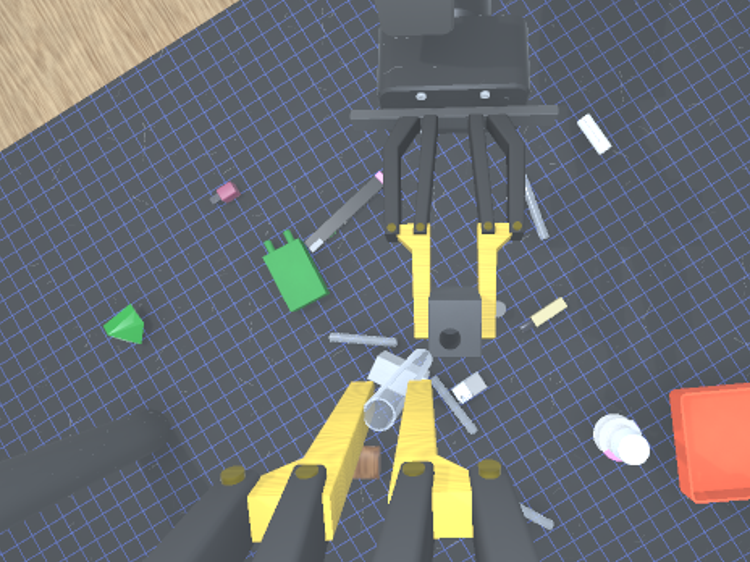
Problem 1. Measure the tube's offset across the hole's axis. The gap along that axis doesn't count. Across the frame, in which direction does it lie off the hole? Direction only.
left
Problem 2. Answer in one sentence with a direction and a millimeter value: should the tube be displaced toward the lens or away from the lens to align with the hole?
It should be displaced 7.5 mm toward the lens.
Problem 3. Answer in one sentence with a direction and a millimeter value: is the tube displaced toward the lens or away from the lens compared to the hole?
It is displaced 7.5 mm away from the lens.
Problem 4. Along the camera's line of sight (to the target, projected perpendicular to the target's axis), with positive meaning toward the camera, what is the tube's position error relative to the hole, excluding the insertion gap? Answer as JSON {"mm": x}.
{"mm": -7.5}
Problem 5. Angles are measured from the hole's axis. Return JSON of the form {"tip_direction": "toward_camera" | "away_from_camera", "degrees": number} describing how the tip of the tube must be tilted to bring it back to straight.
{"tip_direction": "toward_camera", "degrees": 4}
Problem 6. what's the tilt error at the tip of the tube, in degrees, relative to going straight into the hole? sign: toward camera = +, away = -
-4°
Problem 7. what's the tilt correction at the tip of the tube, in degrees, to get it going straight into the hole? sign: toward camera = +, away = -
+4°
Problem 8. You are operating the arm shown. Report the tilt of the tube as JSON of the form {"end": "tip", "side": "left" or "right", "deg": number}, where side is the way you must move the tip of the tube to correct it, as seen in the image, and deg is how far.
{"end": "tip", "side": "left", "deg": 6}
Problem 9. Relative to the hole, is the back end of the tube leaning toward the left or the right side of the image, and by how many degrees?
Toward the left side, 6 degrees
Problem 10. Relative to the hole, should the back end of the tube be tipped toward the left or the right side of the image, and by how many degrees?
Toward the right side, 6 degrees
